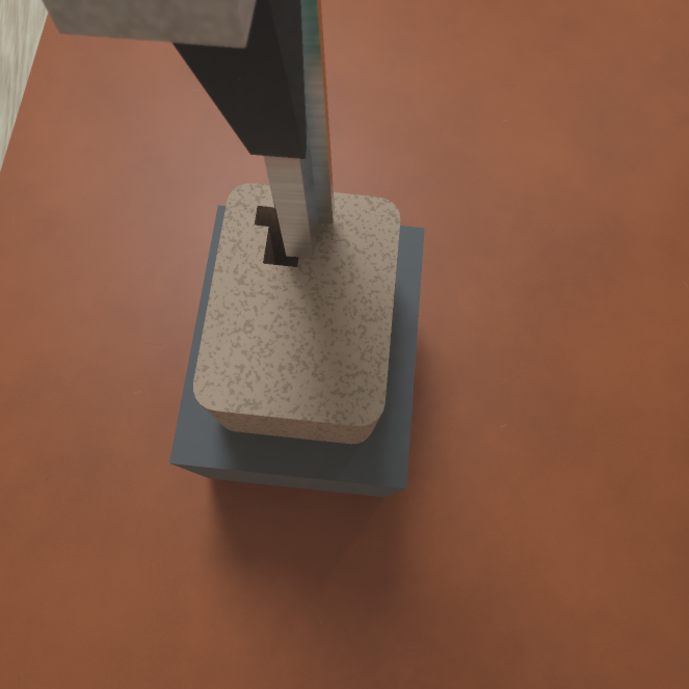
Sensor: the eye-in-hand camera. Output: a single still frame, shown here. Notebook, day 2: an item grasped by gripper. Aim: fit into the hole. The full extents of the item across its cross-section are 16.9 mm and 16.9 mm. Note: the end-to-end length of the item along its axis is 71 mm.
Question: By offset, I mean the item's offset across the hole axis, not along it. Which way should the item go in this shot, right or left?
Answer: It should go left.
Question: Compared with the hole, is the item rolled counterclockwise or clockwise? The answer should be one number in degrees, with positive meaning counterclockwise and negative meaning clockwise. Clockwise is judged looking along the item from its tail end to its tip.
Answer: 0
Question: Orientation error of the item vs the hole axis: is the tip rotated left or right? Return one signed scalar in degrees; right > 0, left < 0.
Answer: 3
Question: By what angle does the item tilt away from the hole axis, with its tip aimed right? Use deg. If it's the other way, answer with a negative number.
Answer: 3
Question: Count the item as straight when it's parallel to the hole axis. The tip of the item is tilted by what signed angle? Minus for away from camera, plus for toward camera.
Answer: +7°
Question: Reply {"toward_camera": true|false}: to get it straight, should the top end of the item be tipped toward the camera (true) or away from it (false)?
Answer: {"toward_camera": true}
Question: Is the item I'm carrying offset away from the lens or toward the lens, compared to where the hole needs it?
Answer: It's offset toward the lens.
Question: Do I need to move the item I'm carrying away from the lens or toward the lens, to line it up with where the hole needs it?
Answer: I need to move it away from the lens.
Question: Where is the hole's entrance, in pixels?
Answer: (284, 236)
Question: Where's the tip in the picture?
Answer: (303, 233)
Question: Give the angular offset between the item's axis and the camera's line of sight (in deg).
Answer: 36
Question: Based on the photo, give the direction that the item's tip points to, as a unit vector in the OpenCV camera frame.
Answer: [0.02, 0.37, 0.93]
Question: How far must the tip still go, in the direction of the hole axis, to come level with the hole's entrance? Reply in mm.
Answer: 3.1 mm
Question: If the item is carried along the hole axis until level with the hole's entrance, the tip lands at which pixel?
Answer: (303, 238)
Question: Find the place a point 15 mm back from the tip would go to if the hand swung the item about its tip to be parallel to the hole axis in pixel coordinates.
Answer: (301, 205)
